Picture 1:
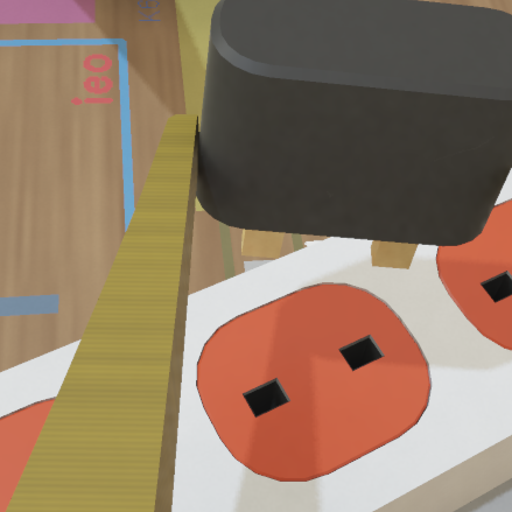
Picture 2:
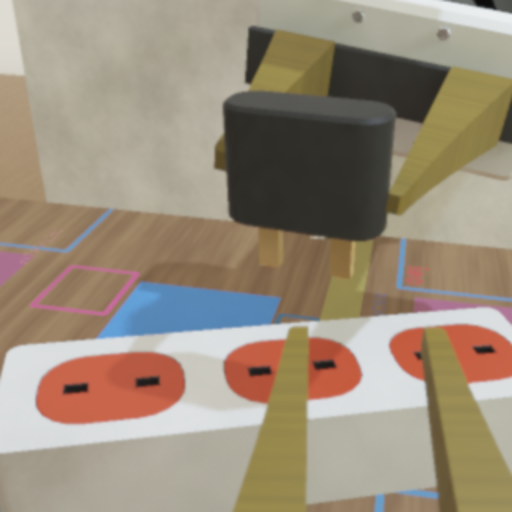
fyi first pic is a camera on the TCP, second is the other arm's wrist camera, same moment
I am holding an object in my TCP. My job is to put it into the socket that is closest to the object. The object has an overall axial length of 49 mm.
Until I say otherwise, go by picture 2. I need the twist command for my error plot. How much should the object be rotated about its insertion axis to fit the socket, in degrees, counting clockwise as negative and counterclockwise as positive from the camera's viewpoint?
30°
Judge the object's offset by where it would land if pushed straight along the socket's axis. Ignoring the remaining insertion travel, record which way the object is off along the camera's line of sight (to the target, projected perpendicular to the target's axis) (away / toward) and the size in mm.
Toward, 3.0 mm
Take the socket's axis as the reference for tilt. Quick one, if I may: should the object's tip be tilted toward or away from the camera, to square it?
Toward
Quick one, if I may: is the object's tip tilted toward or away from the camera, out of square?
Away
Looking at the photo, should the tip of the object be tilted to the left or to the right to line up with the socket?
To the left.
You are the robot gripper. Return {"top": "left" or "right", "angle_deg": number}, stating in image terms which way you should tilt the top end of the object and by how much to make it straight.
{"top": "right", "angle_deg": 2}
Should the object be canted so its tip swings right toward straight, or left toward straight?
Left
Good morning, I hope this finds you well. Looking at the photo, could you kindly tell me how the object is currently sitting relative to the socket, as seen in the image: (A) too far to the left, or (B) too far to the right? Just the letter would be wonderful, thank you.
B
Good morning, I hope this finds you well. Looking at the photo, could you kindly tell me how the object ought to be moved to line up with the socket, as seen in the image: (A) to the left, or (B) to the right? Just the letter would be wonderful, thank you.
A
